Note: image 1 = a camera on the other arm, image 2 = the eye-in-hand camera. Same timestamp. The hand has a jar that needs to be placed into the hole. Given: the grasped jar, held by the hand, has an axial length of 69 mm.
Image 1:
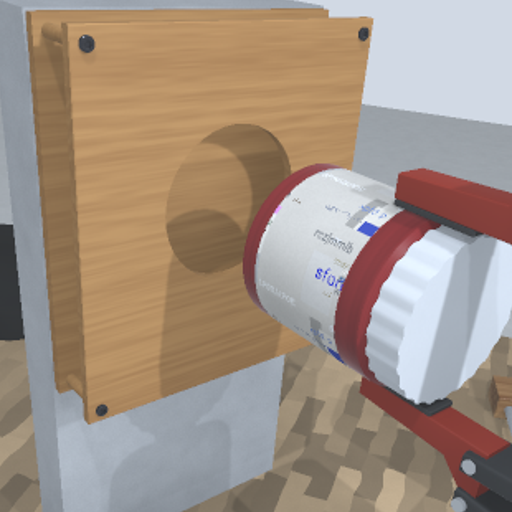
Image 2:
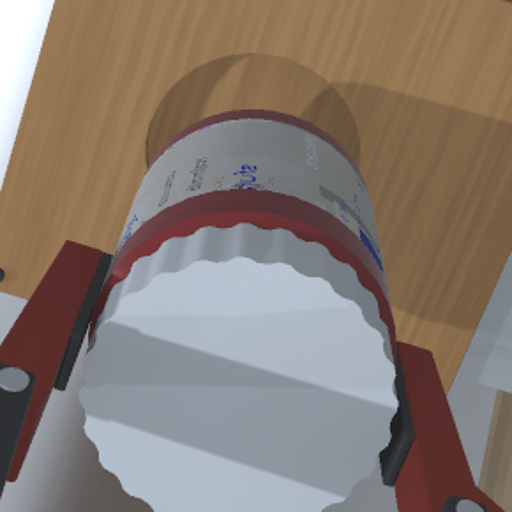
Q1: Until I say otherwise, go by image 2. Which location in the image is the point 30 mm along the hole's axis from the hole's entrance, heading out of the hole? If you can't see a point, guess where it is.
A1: x=248, y=202
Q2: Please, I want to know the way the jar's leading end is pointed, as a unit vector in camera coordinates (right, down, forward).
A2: [0.00, -0.26, 0.97]
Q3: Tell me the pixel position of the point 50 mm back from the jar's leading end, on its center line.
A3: x=244, y=335
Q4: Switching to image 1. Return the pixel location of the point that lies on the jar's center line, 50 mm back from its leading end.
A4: x=410, y=296
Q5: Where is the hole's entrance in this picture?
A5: x=232, y=203
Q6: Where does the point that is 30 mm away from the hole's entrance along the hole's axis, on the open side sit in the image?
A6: x=282, y=229
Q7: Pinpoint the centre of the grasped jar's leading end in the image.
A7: x=302, y=241
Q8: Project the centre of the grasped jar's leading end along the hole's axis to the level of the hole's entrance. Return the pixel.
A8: x=234, y=206
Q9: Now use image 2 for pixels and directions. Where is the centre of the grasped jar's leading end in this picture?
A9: x=253, y=217
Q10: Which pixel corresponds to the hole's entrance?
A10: x=253, y=156
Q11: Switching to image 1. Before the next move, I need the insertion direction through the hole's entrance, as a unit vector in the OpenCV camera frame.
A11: [-0.61, -0.44, 0.66]
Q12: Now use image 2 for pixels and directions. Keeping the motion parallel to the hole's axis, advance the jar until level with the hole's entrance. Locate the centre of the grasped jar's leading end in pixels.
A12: x=259, y=154
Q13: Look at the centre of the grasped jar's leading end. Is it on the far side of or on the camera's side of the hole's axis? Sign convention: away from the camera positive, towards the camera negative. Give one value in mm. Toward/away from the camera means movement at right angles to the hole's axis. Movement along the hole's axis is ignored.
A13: -1.0
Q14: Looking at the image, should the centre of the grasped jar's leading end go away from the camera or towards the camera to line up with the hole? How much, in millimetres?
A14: away, 1.0 mm
